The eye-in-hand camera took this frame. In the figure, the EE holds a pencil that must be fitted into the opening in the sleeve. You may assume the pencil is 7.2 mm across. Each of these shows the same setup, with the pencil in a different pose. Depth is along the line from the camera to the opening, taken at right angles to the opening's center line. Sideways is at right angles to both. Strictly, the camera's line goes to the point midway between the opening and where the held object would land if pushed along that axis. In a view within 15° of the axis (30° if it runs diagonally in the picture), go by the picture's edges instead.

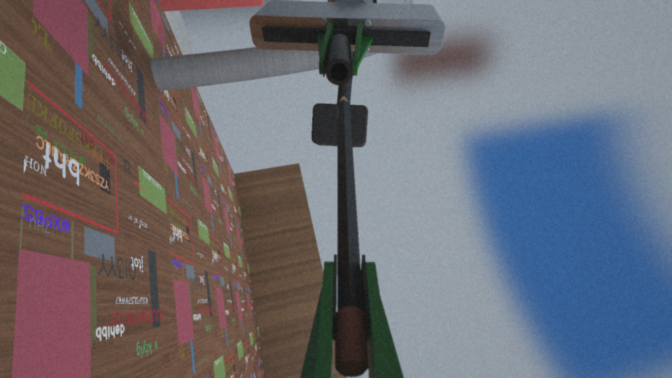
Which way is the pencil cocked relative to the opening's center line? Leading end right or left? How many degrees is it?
0°
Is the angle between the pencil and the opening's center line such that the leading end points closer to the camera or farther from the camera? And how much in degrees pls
1° farther
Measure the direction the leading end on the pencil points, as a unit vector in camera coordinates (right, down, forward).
[0.00, -0.65, 0.76]

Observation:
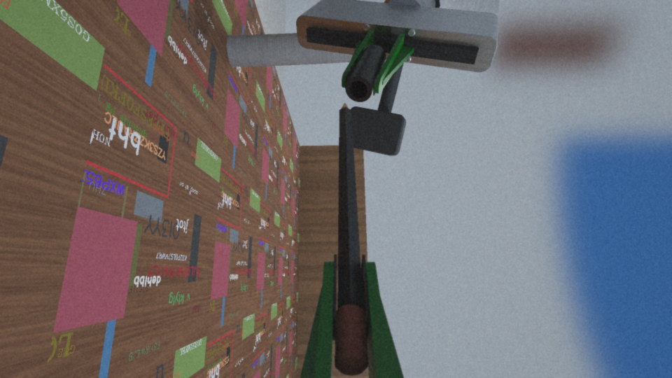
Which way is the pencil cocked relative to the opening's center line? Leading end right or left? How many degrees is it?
11° left
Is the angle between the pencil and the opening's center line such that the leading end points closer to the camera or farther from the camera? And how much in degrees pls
13° farther
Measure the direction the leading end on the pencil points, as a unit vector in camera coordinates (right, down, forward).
[0.01, -0.62, 0.79]

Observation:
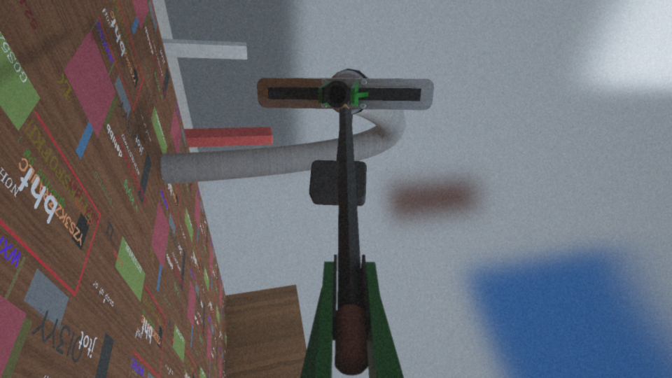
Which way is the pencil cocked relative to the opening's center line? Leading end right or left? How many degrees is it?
0°
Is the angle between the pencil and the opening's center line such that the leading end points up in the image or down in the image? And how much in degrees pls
20° up
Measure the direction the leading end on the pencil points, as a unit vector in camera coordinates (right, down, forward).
[0.01, -0.62, 0.79]

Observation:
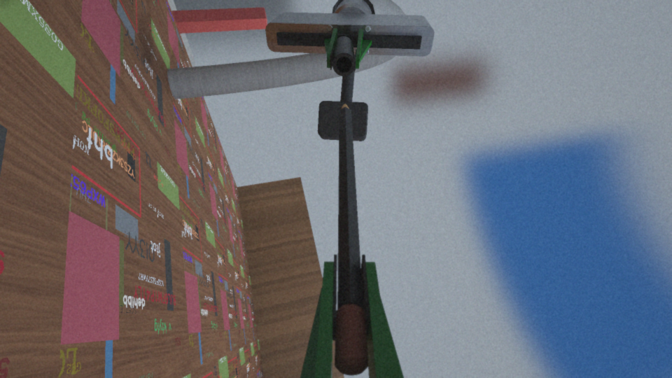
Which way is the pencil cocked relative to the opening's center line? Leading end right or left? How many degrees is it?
0°
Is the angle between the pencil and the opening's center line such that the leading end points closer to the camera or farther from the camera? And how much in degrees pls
0°
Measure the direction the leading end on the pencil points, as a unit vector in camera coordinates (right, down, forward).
[0.01, -0.62, 0.79]

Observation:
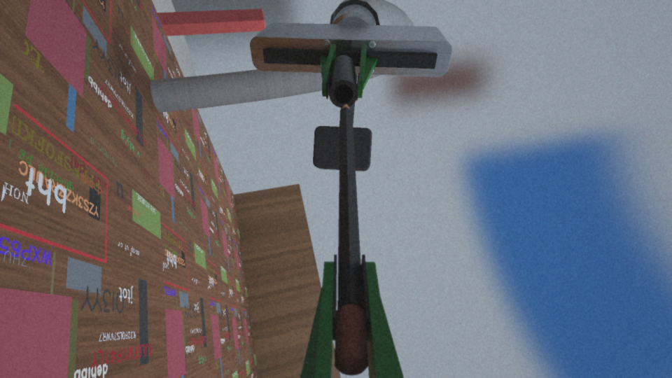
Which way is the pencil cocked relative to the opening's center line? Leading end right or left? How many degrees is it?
0°
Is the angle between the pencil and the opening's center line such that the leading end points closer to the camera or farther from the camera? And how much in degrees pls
0°
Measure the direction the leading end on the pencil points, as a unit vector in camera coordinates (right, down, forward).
[0.01, -0.62, 0.79]

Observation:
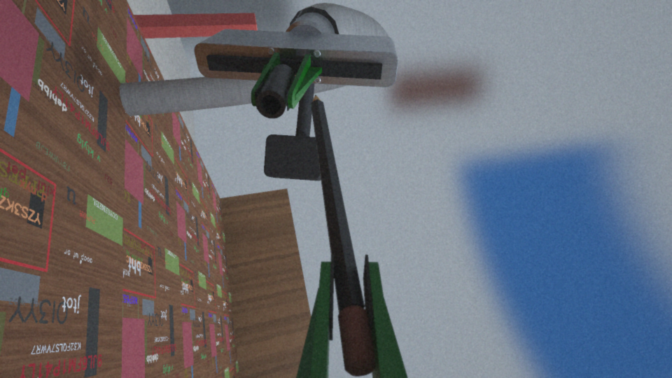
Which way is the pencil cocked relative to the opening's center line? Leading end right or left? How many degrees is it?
8° left
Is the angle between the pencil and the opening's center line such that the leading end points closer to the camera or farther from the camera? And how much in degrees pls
0°
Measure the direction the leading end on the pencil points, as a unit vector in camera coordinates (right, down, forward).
[-0.12, -0.65, 0.75]

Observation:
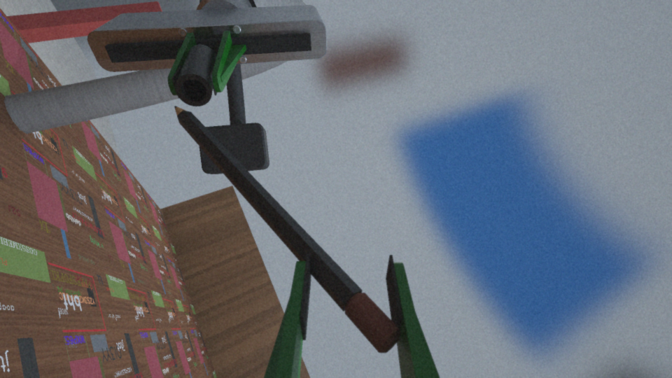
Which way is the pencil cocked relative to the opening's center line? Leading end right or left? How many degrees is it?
25° left
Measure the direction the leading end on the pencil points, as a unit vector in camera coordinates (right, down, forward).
[-0.64, -0.54, 0.54]

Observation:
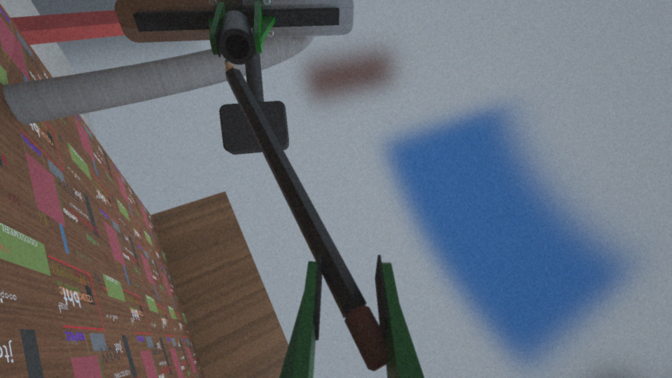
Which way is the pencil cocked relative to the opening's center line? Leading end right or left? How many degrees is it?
12° left
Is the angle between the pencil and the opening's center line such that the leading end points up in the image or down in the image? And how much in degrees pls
14° up
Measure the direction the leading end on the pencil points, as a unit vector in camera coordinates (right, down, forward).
[-0.45, -0.73, 0.52]
